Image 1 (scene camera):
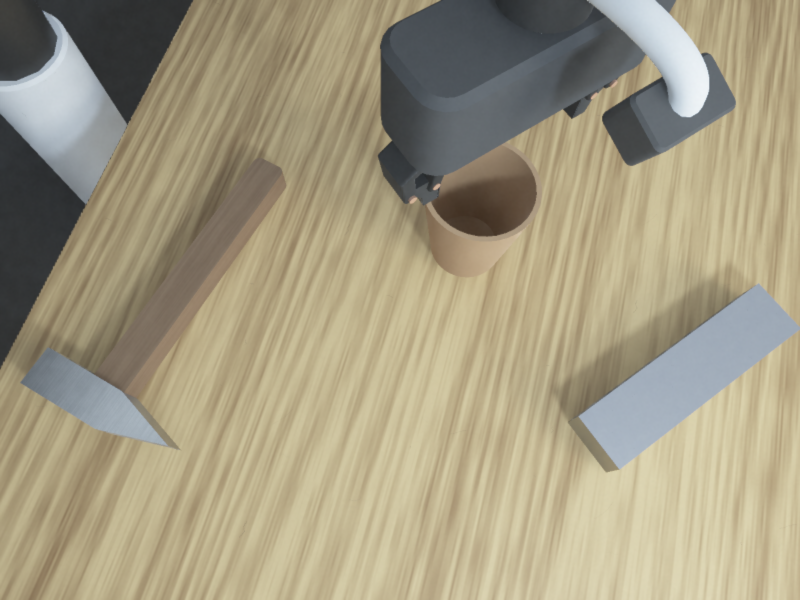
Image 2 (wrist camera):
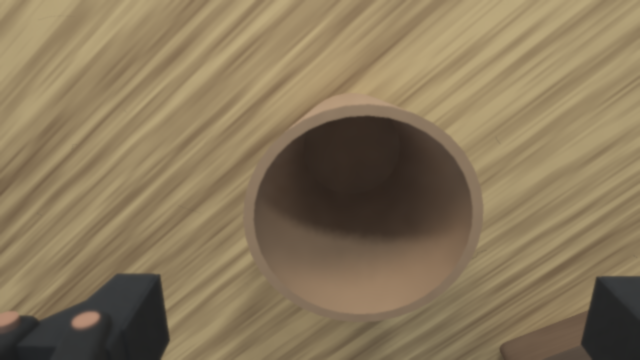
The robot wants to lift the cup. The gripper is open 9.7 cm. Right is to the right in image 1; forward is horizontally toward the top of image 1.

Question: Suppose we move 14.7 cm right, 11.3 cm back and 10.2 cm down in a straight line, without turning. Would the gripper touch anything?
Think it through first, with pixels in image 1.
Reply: Path of the gripper's tip: [497, 145] to [694, 375]
Height above the table: 13.9 cm to 3.7 cm
Nothing is in the way.
Answer: No.
